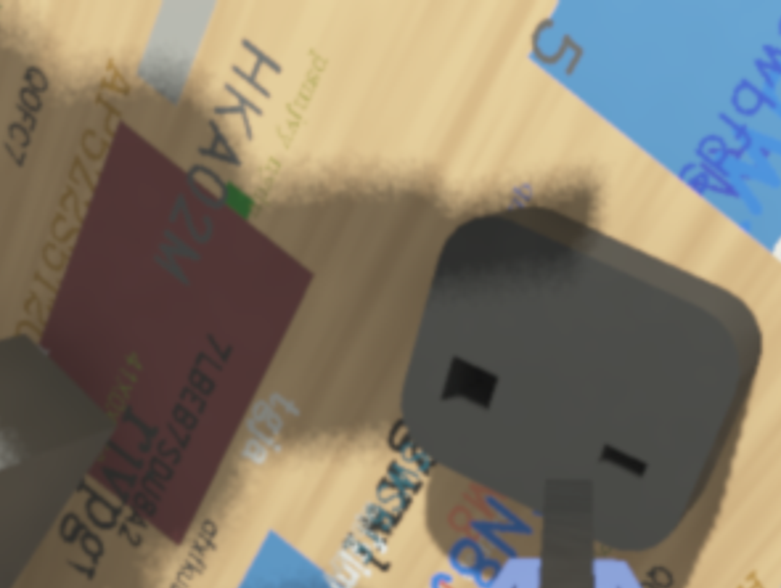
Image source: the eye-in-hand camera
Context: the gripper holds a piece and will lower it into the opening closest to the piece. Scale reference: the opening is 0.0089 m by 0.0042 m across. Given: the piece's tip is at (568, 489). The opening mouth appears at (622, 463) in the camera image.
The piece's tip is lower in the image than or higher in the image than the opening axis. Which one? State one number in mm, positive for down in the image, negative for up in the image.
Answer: 2.4
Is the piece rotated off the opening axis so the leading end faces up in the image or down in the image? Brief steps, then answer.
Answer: Leading end at (568, 489)
30 mm back along its center line: (567, 570)
If it were straight, that would be at (504, 545)
The difference has a component of 22.0 px down in the image
At about 5.92 px/mm, that's 22.0 / 5.92 = 3.7 mm
Its back end leans asin(3.7 / 30) = 7° that way, so its leading end points up in the image
=> Up
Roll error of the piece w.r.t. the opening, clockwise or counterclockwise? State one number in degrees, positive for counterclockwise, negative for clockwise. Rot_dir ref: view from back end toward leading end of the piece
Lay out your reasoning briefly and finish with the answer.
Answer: Across its leading end, its midline runs from (545, 488) to (592, 489)
Matched to the opening, that would run from (546, 481) to (591, 496)
So it's rolled about 18° counterclockwise
=> 18
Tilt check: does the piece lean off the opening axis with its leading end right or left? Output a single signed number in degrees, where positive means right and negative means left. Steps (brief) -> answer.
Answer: Leading end at (568, 489)
30 mm back along its center line: (567, 570)
If it were straight, that would be at (504, 545)
The difference has a component of 58.1 px right
At about 5.96 px/mm, that's 58.1 / 5.96 = 9.7 mm
Its back end leans asin(9.7 / 30) = 19° that way, so its leading end points left
=> -19
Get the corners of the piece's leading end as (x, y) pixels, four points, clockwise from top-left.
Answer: (545, 479), (592, 480), (592, 499), (545, 497)
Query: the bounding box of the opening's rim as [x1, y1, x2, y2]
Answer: [597, 443, 648, 483]
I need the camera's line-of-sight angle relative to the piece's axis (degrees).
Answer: 25°
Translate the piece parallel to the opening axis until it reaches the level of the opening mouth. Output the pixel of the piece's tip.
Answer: (587, 472)
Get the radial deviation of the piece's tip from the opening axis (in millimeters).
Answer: 7.2 mm
